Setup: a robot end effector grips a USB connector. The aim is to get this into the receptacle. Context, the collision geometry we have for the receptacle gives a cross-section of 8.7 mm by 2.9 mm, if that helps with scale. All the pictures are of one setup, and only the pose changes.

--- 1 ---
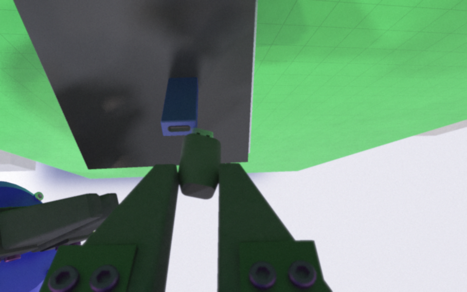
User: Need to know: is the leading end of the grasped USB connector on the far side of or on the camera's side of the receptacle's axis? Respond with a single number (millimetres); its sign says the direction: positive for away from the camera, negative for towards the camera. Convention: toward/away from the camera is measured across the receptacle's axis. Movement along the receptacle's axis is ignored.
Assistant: 1
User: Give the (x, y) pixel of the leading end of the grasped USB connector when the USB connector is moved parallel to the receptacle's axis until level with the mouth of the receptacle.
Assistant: x=202, y=131

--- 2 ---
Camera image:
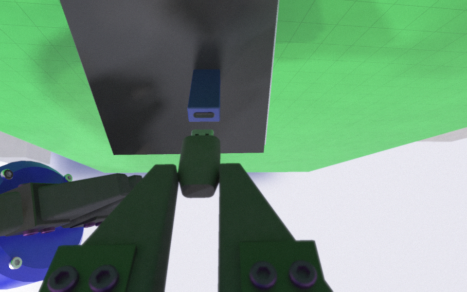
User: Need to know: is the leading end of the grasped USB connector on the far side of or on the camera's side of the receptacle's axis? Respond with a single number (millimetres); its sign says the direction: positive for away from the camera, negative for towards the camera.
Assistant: 0
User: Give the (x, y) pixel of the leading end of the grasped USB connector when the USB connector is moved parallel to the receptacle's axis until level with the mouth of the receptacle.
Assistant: x=203, y=115
